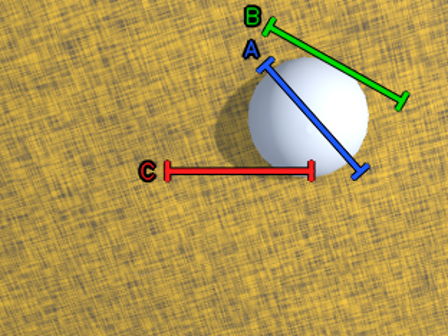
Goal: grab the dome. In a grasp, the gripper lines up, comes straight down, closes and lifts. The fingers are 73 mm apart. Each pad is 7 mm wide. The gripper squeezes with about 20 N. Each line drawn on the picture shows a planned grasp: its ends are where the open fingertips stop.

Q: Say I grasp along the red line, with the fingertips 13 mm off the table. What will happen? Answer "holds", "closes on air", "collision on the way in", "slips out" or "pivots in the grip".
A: collision on the way in
